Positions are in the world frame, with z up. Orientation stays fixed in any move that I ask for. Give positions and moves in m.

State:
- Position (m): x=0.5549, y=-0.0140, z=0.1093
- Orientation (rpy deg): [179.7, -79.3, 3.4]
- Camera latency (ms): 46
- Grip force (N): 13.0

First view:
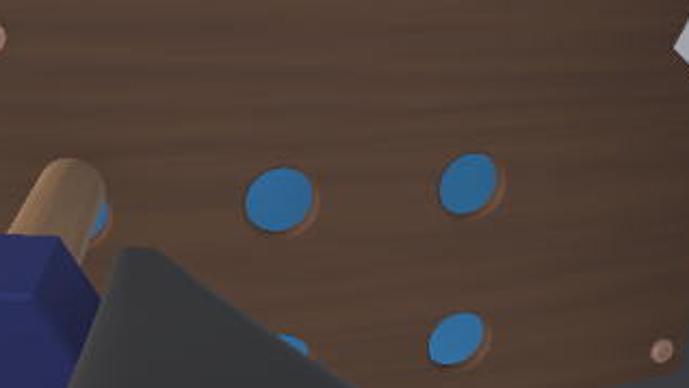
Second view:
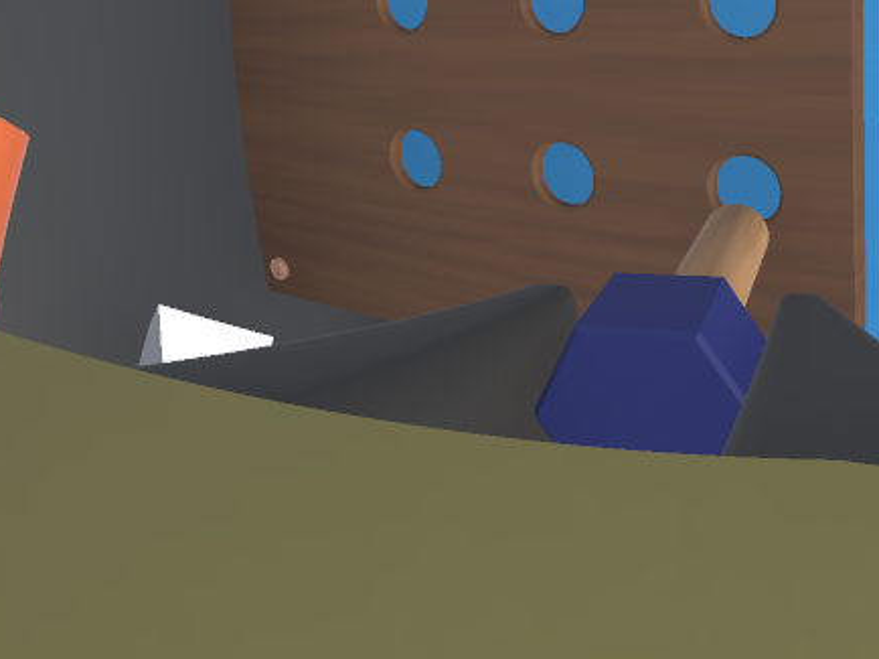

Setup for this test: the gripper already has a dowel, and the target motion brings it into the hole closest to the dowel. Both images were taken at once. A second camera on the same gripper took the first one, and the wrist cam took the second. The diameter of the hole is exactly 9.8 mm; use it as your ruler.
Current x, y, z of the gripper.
x=0.5549, y=-0.0140, z=0.1093
